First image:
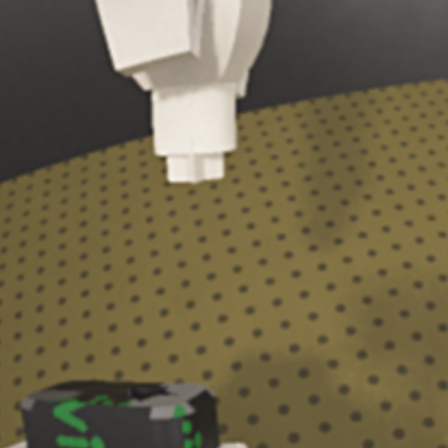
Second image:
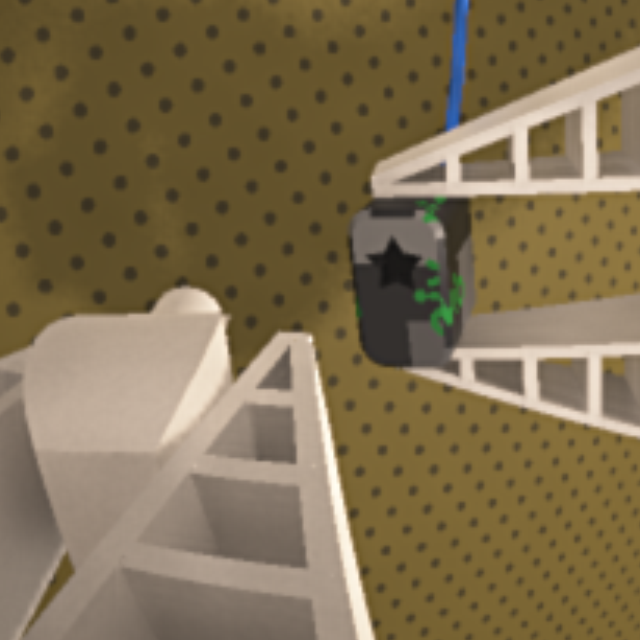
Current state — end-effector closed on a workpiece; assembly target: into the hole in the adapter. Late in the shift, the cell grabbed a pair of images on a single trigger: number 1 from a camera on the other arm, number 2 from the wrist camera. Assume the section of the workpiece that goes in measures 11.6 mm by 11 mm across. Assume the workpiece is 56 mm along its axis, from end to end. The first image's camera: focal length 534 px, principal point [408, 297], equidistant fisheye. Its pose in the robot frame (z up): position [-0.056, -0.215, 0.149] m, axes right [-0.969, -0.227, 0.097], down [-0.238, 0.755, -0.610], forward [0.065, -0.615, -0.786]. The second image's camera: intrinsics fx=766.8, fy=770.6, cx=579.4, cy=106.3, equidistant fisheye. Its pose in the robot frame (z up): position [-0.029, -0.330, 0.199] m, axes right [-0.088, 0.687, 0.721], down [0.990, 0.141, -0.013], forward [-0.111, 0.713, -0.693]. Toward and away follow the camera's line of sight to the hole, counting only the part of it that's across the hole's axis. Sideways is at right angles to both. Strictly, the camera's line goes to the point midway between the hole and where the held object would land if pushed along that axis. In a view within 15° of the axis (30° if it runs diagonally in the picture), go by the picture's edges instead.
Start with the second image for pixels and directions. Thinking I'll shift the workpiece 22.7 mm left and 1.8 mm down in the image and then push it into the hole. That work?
Not yet. That move goes the wrong way. Swing the workpiece's rear end 20° left and 3° down in the image, pivoting on its tip. Move the workpiece 22.7 mm right and 1.8 mm down in the image. Then guide it straight in.
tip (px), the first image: [196, 177]
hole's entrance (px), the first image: [145, 392]
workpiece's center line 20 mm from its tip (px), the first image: [193, 82]
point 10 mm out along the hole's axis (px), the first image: [140, 335]
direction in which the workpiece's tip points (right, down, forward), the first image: [-0.04, 0.92, 0.39]
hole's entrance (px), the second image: [394, 265]
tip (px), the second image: [198, 327]
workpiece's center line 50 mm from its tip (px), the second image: [125, 491]
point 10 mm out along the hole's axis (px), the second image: [380, 283]
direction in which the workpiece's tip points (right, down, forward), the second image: [-0.29, -0.08, 0.95]
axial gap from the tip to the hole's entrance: 40.2 mm
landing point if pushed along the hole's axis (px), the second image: [291, 251]
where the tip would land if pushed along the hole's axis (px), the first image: [201, 369]

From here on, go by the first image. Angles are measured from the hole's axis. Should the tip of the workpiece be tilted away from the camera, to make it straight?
No

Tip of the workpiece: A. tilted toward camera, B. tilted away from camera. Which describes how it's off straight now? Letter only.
B

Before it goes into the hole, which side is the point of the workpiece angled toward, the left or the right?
It's angled toward the right.

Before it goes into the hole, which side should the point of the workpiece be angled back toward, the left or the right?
It should be angled back toward the left.

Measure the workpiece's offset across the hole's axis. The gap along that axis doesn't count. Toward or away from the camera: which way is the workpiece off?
Away from the camera
